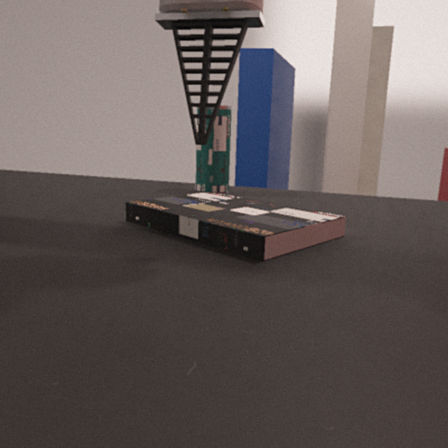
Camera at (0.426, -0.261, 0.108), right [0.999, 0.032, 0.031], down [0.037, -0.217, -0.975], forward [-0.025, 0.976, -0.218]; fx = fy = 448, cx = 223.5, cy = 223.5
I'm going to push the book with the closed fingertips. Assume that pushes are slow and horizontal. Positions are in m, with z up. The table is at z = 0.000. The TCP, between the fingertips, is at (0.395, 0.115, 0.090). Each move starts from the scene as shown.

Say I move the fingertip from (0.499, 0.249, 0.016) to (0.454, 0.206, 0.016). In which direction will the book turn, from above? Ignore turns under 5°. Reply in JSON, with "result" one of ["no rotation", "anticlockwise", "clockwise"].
{"result": "clockwise"}

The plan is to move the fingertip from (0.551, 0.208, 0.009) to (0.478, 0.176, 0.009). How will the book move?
It slides, and turns clockwise by about 20° (seen from above).

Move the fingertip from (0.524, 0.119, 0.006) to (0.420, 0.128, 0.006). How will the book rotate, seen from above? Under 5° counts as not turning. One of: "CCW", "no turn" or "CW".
CW
